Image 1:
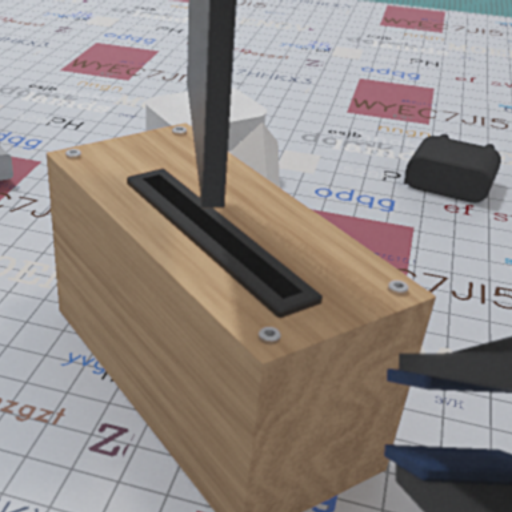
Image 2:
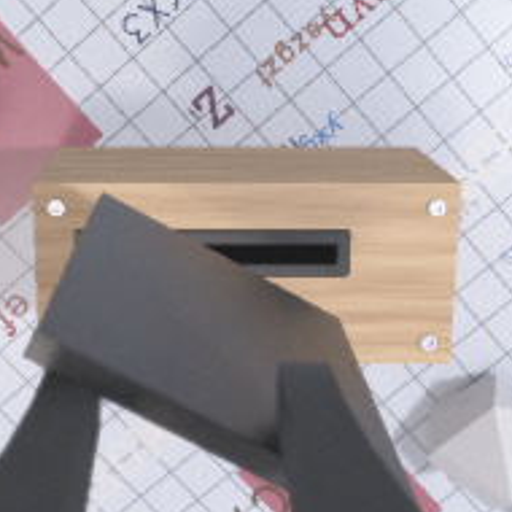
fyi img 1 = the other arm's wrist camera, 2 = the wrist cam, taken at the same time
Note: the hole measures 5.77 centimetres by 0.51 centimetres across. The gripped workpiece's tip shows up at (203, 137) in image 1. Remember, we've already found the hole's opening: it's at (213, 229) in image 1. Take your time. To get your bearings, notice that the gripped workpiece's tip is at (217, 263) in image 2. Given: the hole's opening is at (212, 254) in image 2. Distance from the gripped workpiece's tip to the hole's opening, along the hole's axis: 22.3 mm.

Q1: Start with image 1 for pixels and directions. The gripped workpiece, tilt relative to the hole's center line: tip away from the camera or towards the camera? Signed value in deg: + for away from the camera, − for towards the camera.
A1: +1

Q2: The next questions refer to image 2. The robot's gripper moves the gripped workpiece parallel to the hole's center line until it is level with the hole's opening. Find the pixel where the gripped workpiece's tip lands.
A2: (215, 238)

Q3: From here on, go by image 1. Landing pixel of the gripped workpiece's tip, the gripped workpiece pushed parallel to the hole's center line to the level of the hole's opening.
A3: (198, 232)

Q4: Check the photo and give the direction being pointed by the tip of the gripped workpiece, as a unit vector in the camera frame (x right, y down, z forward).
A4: [-0.02, 0.78, 0.62]

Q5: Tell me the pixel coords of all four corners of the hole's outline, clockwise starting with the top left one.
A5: (141, 178), (159, 174), (303, 291), (283, 299)

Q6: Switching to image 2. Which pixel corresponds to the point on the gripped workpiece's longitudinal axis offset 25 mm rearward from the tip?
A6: (219, 295)

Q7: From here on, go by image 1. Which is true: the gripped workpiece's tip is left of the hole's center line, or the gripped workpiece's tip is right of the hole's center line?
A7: Left

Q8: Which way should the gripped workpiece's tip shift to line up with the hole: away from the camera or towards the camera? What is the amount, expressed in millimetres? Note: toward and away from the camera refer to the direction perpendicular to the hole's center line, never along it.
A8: 1.6 mm away

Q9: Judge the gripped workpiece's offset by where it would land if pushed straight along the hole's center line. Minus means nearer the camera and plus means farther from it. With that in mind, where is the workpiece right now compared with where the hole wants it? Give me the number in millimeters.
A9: -1.6 mm

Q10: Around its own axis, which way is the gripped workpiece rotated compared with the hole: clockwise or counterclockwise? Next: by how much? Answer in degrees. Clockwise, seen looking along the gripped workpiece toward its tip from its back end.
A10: 29° clockwise

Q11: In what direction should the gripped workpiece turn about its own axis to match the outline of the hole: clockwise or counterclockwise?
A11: Counterclockwise

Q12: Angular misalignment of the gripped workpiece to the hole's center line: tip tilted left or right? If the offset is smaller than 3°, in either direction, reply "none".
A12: none

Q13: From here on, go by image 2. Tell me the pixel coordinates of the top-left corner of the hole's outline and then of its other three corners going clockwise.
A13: (86, 243), (338, 243), (337, 264), (87, 264)

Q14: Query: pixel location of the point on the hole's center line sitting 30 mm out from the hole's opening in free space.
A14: (215, 291)

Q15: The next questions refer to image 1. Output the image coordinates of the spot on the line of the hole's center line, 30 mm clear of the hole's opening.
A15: (222, 98)

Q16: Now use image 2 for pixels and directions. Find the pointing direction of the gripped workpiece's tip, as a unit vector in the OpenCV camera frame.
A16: [0.01, -0.24, 0.97]

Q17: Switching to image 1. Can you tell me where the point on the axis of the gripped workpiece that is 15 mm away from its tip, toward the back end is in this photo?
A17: (205, 64)

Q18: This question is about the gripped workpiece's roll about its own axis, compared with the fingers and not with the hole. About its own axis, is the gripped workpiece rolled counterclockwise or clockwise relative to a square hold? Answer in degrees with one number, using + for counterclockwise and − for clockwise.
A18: -29
